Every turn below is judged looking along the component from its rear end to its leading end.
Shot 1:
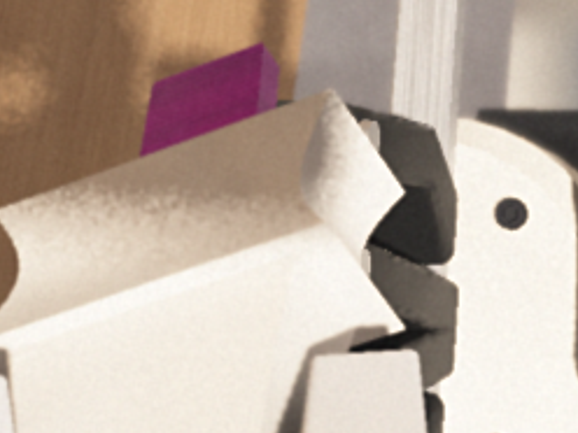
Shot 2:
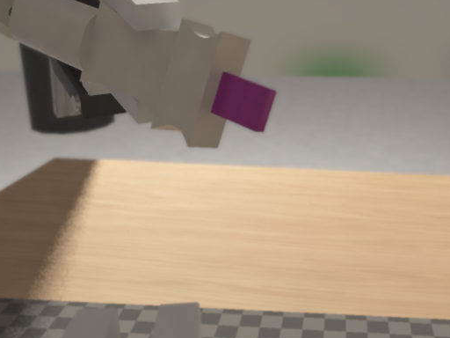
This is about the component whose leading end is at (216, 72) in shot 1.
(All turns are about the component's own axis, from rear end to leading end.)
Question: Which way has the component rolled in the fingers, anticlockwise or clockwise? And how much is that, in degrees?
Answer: Anticlockwise, 22.0°
